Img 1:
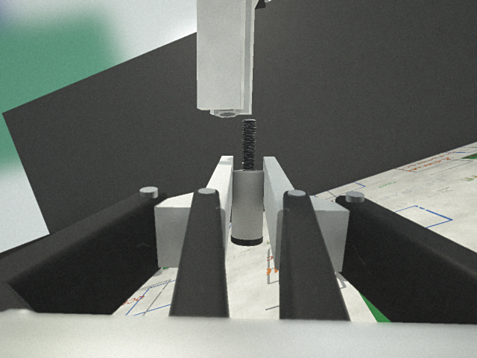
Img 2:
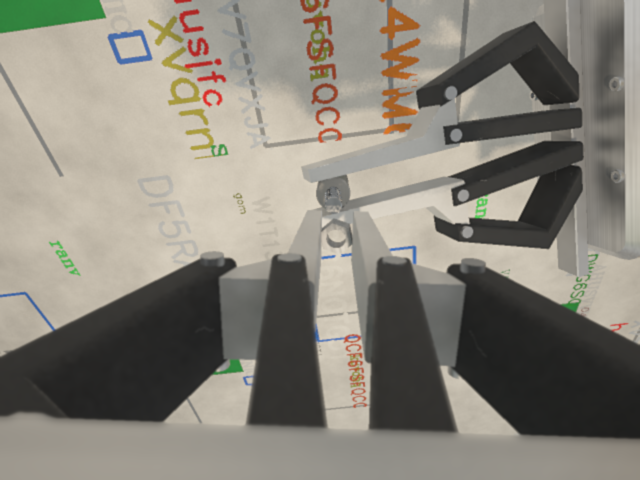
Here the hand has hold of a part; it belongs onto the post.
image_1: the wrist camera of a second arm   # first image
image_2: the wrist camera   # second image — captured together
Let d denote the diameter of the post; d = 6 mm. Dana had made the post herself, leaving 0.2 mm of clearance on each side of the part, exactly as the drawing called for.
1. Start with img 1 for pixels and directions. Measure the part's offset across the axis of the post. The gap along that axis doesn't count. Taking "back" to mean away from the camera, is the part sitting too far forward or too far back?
too far back

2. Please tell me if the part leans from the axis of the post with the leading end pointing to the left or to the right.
Right

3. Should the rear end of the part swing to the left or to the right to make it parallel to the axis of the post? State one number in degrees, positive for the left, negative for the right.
-5

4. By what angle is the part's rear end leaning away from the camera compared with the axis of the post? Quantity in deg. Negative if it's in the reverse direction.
7
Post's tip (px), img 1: (249, 119)
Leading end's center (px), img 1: (227, 114)
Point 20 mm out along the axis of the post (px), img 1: (250, 70)
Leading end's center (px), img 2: (337, 233)
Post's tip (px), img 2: (333, 205)
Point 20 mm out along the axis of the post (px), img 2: (333, 220)
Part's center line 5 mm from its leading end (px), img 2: (335, 239)
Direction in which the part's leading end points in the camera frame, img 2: [0.14, -0.39, 0.91]
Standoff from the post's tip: 2 mm
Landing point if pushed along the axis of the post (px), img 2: (337, 231)
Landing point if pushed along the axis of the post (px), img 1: (227, 119)
